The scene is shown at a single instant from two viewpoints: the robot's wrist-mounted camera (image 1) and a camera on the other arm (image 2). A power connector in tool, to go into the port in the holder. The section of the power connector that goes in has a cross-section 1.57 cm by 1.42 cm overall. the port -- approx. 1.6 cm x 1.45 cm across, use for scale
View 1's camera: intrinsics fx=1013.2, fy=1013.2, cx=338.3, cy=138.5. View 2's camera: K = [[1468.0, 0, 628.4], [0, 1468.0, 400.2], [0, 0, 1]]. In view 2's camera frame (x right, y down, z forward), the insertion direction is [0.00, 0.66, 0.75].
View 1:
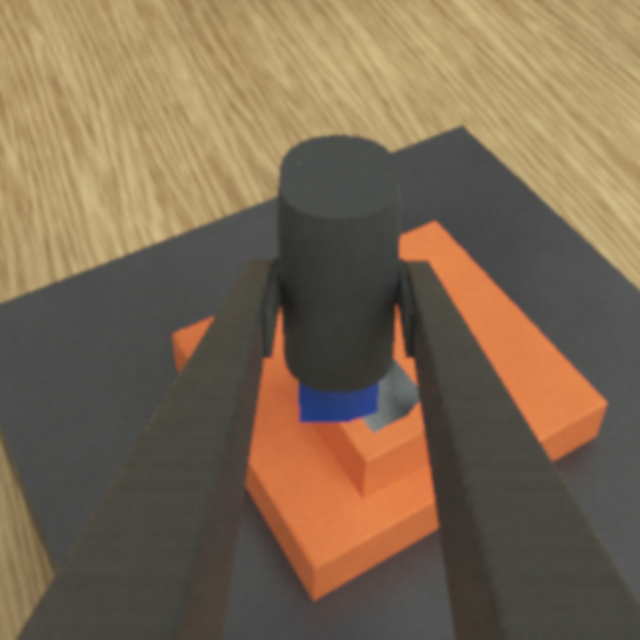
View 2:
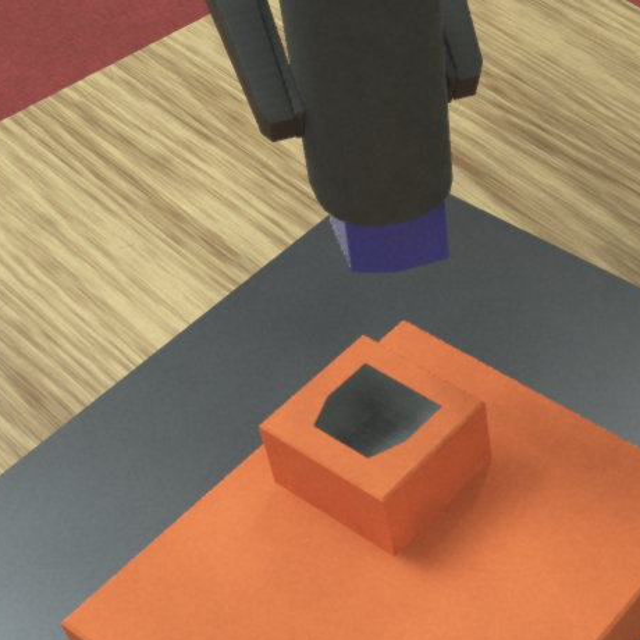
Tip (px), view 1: [338, 388]
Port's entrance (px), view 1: [381, 390]
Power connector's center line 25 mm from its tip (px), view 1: [338, 295]
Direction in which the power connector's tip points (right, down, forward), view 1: [0.00, 0.79, 0.61]
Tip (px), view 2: [387, 237]
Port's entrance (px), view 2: [372, 412]
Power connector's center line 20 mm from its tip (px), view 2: [375, 133]
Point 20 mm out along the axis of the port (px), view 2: [353, 321]
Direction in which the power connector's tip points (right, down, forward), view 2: [-0.04, 0.64, 0.77]
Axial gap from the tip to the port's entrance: 20.6 mm
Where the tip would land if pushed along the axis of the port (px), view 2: [402, 331]
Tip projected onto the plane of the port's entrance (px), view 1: [335, 450]

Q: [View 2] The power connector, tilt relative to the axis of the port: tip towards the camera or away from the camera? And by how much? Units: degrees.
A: 2.1 deg away

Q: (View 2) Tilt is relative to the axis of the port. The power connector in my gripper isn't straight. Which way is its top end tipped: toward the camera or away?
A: Toward the camera.

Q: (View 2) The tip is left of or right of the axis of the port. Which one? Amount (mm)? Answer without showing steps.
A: 7.0 mm right

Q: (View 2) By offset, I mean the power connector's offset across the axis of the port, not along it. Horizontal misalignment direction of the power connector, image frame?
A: right

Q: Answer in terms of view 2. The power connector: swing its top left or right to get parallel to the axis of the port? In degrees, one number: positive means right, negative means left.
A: -2.1

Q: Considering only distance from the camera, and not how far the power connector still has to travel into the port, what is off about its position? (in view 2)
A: It is too far from the camera

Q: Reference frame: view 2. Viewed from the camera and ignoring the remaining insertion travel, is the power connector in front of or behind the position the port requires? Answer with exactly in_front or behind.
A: behind

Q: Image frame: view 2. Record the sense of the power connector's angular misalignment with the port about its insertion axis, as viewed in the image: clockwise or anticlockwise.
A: clockwise

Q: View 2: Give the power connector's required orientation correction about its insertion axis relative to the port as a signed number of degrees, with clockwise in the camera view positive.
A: -31.3°

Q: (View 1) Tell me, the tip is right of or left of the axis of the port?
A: Left

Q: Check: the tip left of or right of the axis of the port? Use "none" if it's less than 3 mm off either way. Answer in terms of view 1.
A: Left
